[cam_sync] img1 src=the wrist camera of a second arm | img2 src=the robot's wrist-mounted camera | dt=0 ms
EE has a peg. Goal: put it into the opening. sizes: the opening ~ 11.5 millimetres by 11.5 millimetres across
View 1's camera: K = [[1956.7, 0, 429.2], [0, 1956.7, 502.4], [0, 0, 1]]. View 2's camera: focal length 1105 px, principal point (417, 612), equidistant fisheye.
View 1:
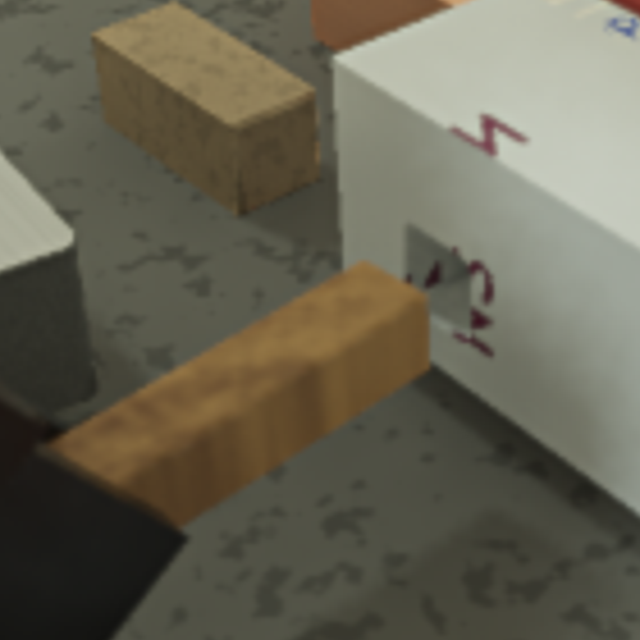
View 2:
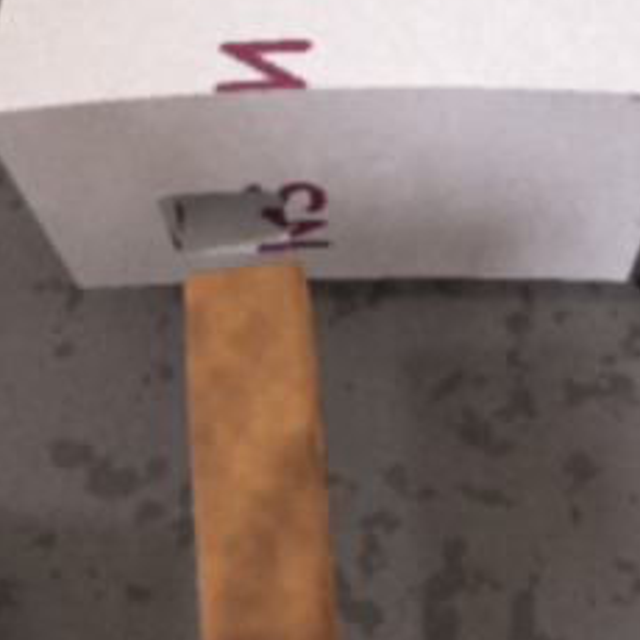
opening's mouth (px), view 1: (436, 283)
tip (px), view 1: (398, 313)
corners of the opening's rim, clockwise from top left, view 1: (403, 217), (469, 262), (470, 348), (405, 302)
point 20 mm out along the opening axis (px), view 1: (291, 353)
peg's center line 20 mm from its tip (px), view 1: (259, 398)
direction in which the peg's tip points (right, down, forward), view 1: [0.71, -0.49, 0.51]
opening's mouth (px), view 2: (226, 224)
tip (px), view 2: (249, 289)
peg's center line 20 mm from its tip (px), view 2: (262, 501)
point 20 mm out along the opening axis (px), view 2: (213, 422)
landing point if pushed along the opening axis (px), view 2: (253, 217)
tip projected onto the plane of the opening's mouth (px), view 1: (452, 286)

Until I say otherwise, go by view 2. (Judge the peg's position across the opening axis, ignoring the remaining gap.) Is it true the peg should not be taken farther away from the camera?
No

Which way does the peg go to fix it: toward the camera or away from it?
Away from the camera, 1.5 mm.

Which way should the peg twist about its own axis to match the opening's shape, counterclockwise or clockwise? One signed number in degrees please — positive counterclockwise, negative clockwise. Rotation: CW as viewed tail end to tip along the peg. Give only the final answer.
0.0

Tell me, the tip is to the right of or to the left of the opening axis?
right

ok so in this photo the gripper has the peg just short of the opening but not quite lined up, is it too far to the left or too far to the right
too far to the right
